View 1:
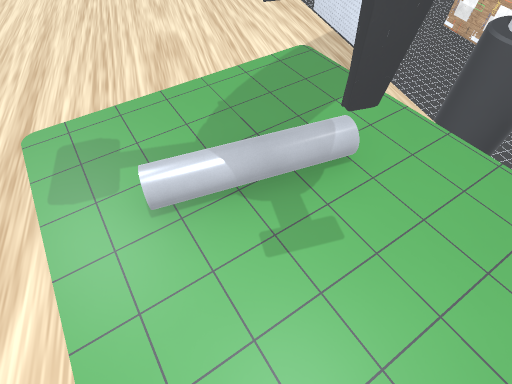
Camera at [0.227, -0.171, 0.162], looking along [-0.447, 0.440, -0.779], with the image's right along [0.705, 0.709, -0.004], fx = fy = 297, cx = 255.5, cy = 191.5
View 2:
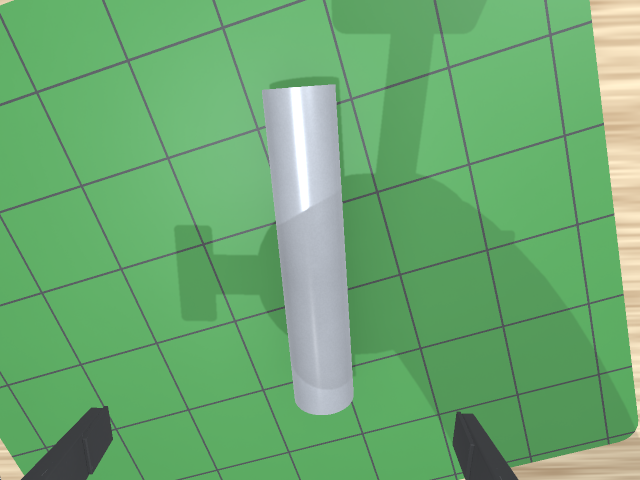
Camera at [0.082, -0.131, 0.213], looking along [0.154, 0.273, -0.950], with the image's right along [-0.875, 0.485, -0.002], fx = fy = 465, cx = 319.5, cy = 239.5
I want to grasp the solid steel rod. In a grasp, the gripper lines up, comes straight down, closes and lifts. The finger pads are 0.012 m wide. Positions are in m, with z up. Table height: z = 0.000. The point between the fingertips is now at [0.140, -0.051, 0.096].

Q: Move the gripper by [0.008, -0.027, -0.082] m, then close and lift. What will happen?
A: It's held firmly, and lifts cleanly.
